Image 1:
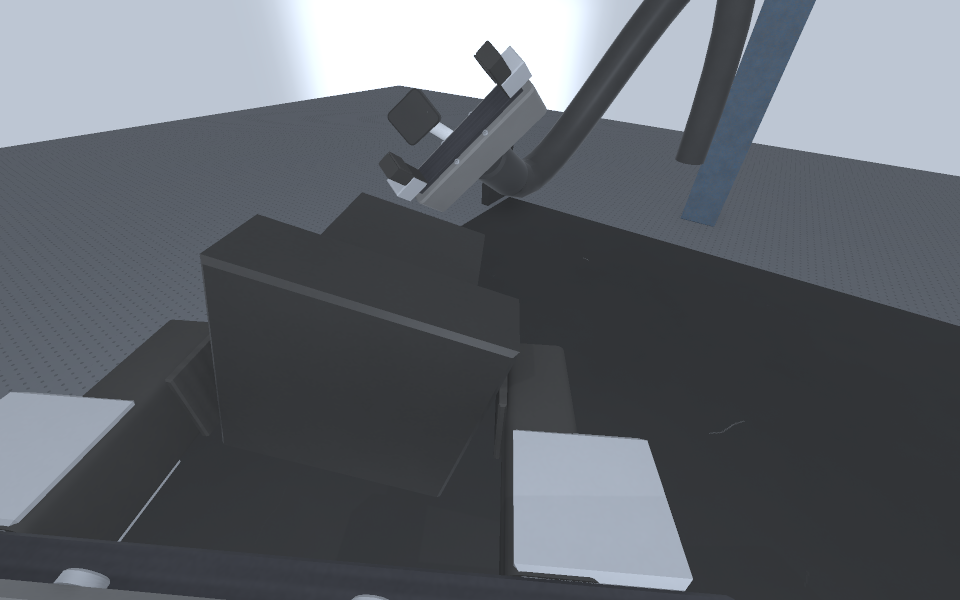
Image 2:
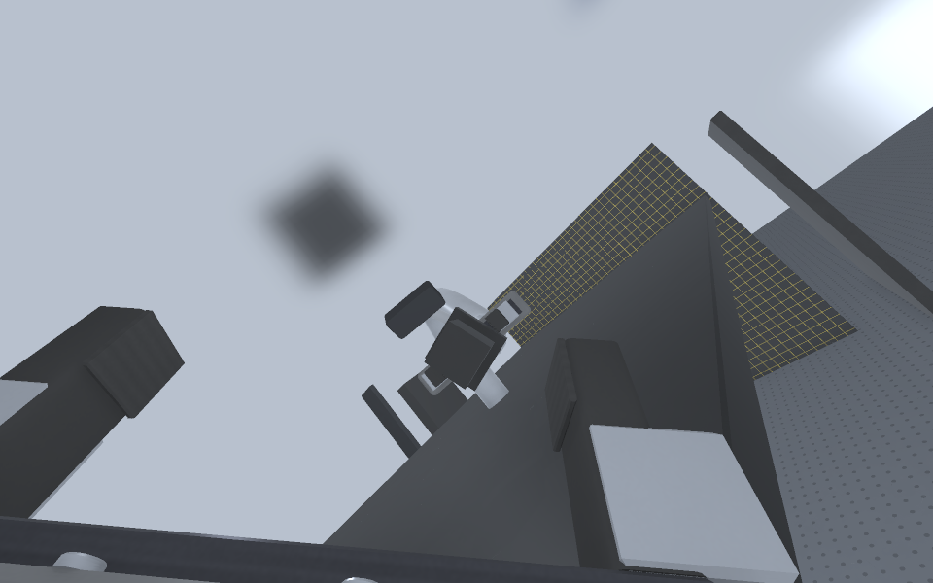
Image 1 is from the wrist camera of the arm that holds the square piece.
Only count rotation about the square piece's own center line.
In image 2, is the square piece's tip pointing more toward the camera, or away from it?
toward
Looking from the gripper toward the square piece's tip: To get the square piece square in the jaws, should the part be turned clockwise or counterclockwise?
counterclockwise
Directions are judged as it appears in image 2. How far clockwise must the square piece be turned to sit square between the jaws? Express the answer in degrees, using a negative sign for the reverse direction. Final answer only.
17
